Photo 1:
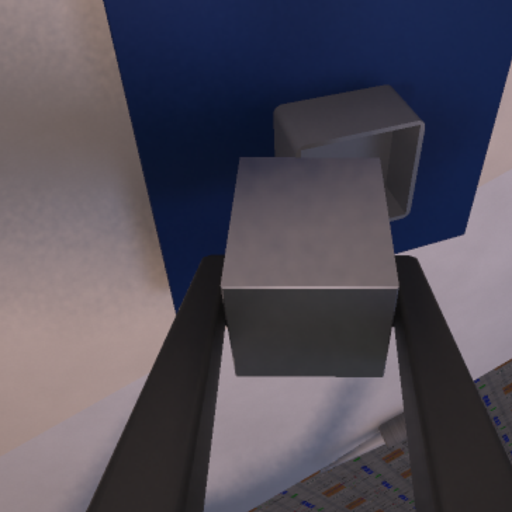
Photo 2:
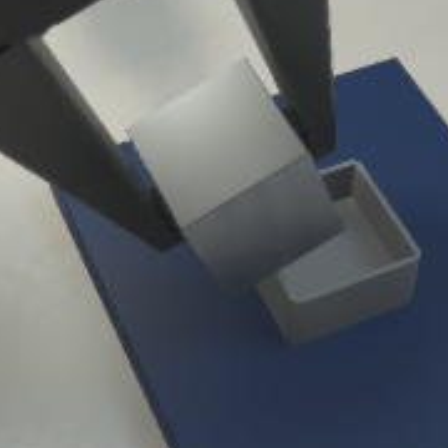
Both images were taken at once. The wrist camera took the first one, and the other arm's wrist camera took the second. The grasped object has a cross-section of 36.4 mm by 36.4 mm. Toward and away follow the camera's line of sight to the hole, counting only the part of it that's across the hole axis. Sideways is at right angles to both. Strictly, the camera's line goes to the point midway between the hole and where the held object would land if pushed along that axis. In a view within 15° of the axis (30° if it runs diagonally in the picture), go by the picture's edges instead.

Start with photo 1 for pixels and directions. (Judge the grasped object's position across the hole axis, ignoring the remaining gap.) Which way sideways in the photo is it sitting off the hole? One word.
left
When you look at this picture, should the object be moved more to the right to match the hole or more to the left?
right
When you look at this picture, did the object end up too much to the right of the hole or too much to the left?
left
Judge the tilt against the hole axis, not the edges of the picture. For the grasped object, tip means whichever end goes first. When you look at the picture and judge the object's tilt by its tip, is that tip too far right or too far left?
The tip is too far right.
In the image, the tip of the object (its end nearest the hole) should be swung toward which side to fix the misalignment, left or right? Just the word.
left
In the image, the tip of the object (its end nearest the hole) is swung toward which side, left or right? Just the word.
right
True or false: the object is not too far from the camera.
True
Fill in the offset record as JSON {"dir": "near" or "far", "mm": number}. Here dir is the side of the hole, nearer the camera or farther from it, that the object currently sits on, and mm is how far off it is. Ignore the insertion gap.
{"dir": "near", "mm": 12.5}
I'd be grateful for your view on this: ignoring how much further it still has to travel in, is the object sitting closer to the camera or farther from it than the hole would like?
closer
